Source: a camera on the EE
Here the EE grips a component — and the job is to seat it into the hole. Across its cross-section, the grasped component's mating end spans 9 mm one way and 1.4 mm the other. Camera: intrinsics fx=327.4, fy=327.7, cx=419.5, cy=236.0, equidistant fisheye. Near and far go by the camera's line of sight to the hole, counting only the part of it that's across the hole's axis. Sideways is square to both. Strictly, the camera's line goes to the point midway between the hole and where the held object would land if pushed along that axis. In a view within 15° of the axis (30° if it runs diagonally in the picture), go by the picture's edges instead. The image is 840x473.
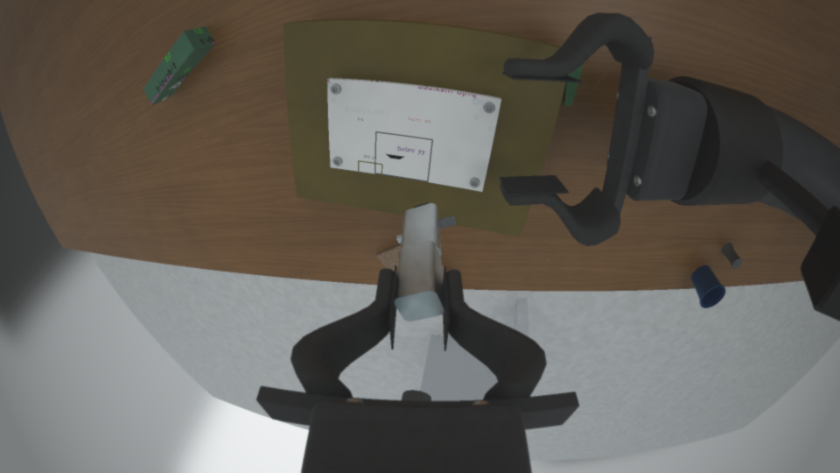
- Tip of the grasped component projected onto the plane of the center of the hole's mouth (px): (424, 194)

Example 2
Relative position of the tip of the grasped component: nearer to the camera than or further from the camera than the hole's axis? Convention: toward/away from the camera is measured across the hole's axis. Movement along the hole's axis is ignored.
Further

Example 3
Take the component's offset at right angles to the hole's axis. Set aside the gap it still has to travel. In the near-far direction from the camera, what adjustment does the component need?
Move it nearer the camera.
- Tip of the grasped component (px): (421, 205)
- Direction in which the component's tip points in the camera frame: [0.01, -0.59, 0.81]

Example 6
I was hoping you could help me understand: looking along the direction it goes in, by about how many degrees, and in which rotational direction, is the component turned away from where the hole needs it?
24° counterclockwise

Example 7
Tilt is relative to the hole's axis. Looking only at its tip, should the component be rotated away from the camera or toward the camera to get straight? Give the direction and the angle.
Toward the camera, 6°

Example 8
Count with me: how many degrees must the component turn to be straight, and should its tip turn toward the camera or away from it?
6 degrees, toward the camera.
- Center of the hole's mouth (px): (395, 157)
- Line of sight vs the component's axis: 30 deg
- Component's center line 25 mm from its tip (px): (420, 230)
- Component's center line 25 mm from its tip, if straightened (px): (412, 230)
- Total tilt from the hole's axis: 10 deg
